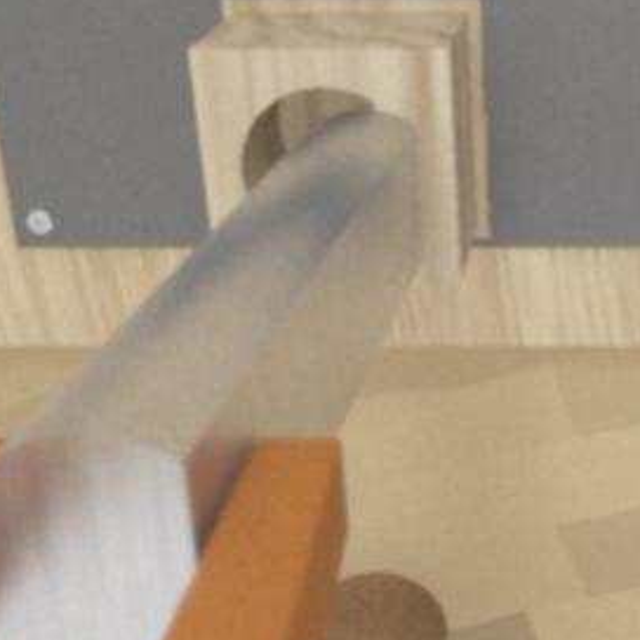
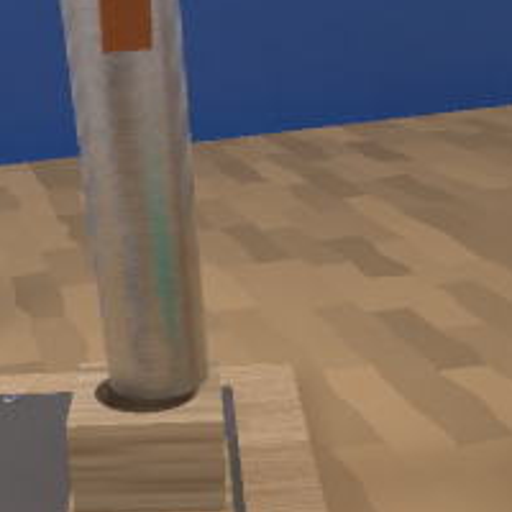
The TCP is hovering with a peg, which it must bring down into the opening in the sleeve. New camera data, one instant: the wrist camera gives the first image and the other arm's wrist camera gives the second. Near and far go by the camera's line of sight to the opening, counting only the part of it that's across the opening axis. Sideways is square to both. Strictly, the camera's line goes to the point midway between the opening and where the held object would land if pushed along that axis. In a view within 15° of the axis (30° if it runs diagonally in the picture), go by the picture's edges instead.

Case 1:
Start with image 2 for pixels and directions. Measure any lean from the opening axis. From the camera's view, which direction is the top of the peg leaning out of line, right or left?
Left
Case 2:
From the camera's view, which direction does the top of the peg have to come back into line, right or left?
Right
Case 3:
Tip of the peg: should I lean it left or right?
Left.
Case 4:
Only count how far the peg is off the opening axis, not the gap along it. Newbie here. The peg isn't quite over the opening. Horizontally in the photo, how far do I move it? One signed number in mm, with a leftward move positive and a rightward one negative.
+3.4 mm
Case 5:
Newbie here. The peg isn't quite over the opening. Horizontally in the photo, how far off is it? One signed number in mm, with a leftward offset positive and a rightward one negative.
-3.4 mm
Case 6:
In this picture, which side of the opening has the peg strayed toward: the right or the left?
It has strayed toward the right.
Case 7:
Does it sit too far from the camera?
Yes.
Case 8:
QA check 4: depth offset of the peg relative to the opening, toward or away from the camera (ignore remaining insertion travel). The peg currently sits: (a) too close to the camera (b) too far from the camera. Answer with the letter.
b
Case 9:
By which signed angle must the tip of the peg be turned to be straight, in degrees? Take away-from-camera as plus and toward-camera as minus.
-2°
